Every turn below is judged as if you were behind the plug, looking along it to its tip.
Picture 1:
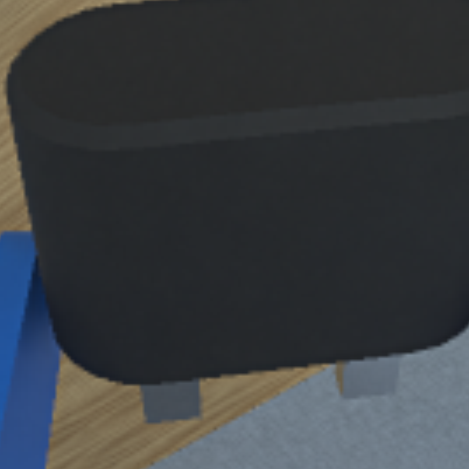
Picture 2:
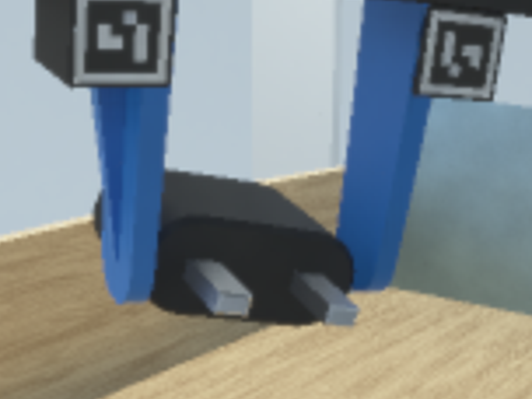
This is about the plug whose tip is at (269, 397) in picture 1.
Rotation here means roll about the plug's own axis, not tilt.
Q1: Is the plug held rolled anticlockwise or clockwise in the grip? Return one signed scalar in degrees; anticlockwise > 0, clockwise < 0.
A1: 8.9

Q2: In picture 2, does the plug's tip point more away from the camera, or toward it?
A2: toward
